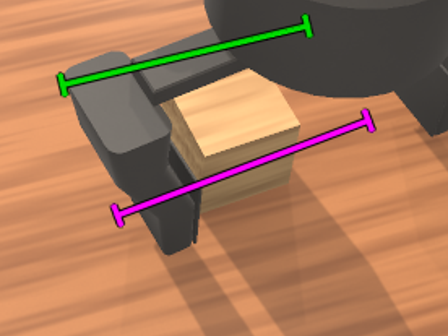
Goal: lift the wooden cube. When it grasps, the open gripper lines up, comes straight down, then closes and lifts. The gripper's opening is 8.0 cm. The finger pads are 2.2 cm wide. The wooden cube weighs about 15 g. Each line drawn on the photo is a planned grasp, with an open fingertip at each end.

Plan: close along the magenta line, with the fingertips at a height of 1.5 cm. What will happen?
It's held firmly, and lifts cleanly.
